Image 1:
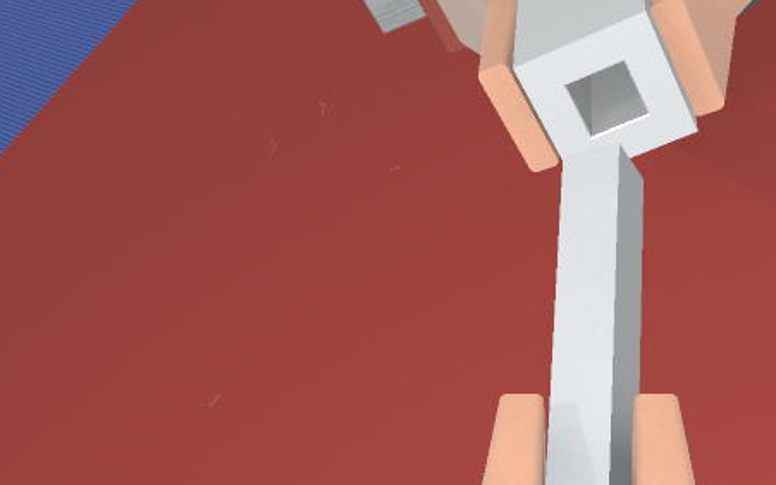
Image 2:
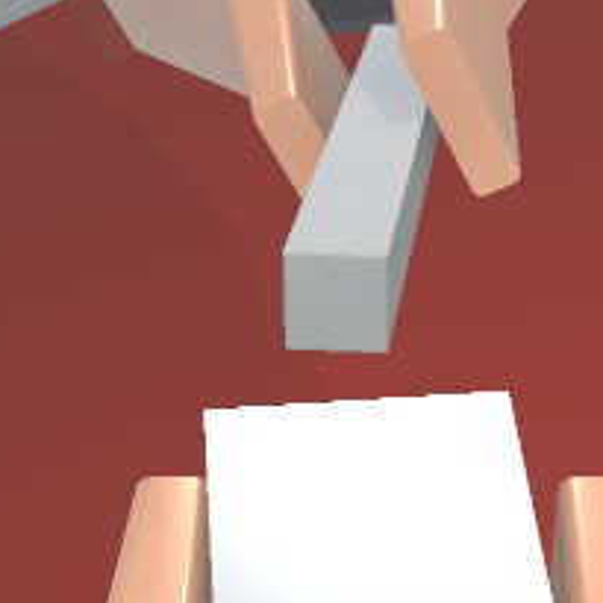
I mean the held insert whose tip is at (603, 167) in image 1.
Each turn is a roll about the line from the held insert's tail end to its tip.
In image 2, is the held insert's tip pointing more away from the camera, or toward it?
Toward
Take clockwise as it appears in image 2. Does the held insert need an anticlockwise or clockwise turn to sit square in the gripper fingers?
Anticlockwise
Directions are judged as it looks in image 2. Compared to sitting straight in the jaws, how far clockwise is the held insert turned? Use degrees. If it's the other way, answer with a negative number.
25
